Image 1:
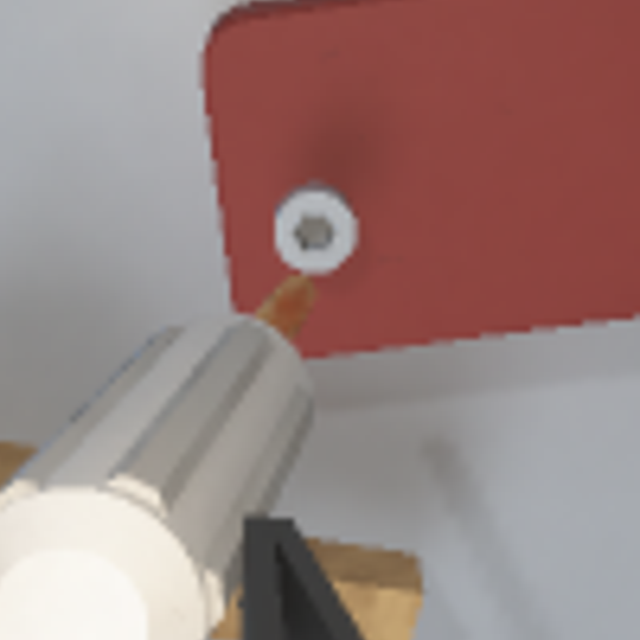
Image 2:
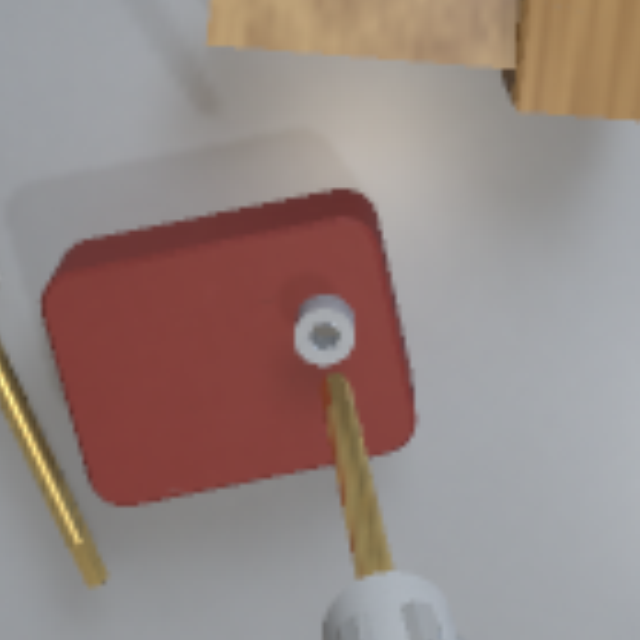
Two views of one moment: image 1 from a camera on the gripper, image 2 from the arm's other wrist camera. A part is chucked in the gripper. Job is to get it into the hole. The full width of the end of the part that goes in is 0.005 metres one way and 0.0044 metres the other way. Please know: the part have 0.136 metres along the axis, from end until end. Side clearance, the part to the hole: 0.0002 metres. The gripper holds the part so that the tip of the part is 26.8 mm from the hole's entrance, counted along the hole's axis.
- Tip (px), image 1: [297, 292]
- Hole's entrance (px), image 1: [314, 232]
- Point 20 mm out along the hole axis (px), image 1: [317, 262]
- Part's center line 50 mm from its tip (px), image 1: [246, 368]
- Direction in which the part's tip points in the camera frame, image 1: [0.17, -0.26, 0.95]
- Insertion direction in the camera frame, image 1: [0.06, -0.32, 0.94]
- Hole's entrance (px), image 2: [324, 337]
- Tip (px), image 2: [334, 385]
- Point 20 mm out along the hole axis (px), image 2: [321, 383]
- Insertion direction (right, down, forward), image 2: [-0.07, -0.25, 0.97]
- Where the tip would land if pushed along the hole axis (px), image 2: [336, 323]
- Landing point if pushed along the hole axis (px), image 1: [296, 250]
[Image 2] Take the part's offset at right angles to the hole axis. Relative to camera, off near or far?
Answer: Near
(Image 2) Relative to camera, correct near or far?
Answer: Far
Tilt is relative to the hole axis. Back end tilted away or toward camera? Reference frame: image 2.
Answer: away
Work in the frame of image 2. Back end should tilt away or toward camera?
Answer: toward
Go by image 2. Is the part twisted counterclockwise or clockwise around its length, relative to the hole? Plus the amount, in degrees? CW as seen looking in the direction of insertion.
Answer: Hard to tell from this view: somewhere between 39 degrees clockwise and 1 degree counterclockwise. A closer look or another angle would help.
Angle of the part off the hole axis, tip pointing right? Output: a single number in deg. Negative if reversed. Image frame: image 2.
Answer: -7
